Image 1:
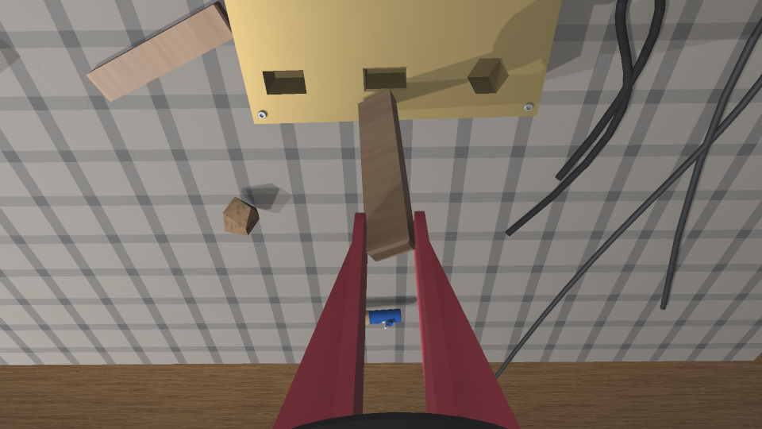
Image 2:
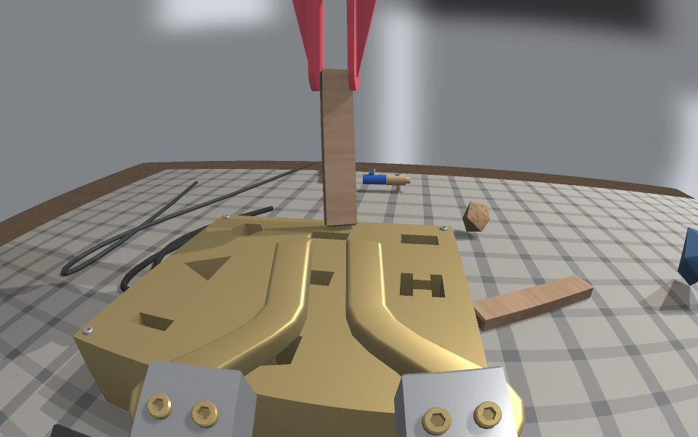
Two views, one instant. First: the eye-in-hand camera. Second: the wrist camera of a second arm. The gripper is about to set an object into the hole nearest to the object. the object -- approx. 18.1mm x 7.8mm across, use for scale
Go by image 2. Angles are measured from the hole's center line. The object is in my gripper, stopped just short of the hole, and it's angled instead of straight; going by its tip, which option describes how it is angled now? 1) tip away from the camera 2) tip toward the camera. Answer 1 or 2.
2

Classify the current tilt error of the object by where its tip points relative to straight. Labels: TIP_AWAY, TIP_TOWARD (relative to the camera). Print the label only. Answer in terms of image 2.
TIP_TOWARD

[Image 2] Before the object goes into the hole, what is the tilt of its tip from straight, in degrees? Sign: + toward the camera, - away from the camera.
+14°

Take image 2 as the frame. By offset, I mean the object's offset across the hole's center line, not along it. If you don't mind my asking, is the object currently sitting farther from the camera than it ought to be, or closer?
farther

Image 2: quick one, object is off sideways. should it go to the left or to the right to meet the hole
to the left

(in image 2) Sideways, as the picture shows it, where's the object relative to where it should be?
Too far right
